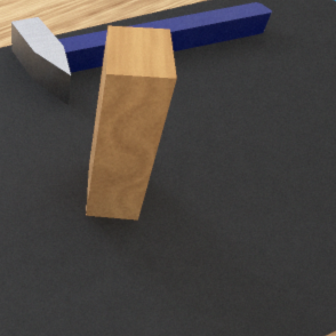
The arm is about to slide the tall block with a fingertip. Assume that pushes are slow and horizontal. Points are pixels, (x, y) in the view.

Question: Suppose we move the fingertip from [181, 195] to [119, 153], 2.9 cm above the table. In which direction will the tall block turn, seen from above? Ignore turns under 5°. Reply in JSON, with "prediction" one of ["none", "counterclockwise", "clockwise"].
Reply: {"prediction": "clockwise"}
